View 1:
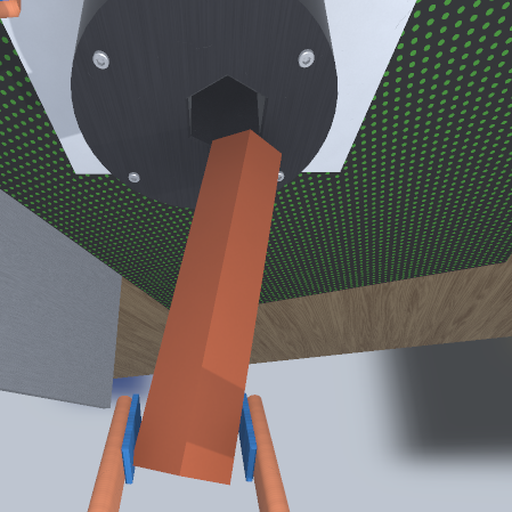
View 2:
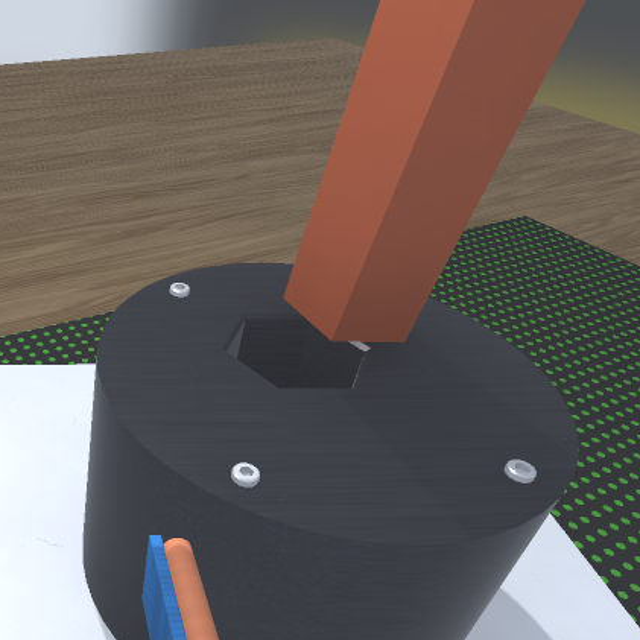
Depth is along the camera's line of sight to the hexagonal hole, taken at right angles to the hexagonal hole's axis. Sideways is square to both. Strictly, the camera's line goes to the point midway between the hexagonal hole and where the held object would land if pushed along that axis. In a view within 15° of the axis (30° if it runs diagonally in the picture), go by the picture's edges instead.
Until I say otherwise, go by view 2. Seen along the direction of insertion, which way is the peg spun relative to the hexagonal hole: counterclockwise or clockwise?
It's spun clockwise.

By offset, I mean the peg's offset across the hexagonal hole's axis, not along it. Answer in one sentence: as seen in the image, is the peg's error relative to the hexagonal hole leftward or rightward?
Its error is rightward.

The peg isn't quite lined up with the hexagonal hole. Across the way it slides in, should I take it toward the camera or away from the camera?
toward

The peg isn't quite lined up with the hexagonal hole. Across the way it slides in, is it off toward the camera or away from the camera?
away

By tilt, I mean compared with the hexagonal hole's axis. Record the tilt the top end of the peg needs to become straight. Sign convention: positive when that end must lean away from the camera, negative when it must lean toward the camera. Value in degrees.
11°

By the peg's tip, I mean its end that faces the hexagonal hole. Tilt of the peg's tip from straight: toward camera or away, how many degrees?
Away, 11°

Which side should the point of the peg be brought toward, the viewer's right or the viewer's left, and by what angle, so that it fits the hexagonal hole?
The viewer's right, 4°
